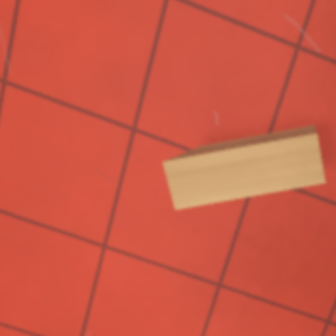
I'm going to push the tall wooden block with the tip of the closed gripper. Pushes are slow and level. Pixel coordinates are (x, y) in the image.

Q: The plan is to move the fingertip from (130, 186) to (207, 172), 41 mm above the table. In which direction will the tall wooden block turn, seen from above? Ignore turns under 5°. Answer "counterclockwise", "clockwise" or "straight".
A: straight
